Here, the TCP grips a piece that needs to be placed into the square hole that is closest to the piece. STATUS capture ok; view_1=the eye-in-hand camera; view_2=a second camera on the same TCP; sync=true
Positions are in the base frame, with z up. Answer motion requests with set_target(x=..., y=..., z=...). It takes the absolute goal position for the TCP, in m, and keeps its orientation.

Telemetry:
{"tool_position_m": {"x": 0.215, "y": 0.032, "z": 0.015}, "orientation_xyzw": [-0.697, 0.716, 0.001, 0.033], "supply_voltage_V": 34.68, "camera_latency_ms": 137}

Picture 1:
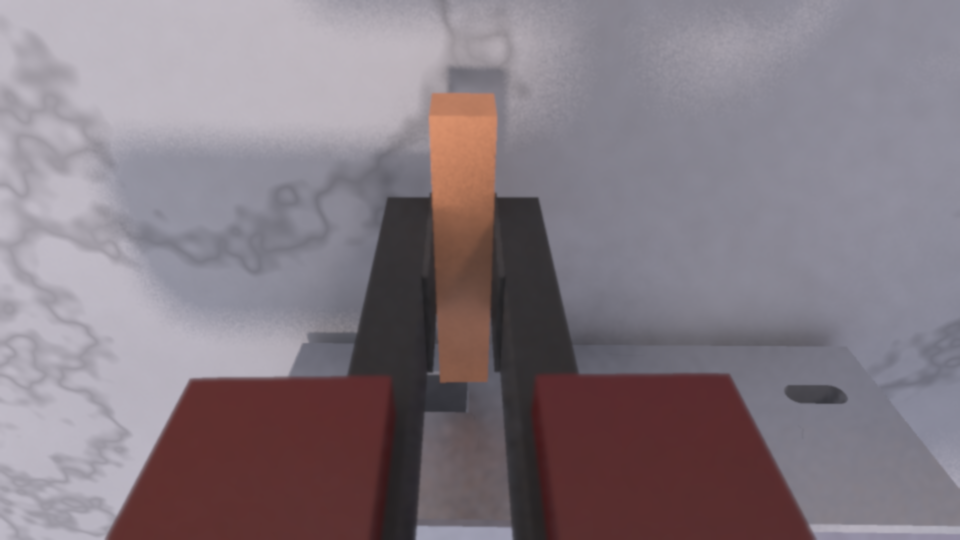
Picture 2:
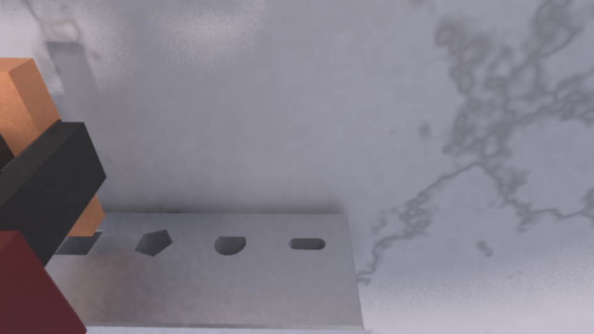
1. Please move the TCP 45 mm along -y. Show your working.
Now at {"x": 0.215, "y": 0.032, "z": 0.015}
Move by {"x": 0.000, "y": -0.045, "z": 0.000}
x: 0.215 + 0.000 = 0.215
y: 0.032 - 0.045 = -0.013
z: 0.015 + 0.000 = 0.015
Answer: set_target(x=0.215, y=-0.013, z=0.015)
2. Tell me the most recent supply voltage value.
34.68 V
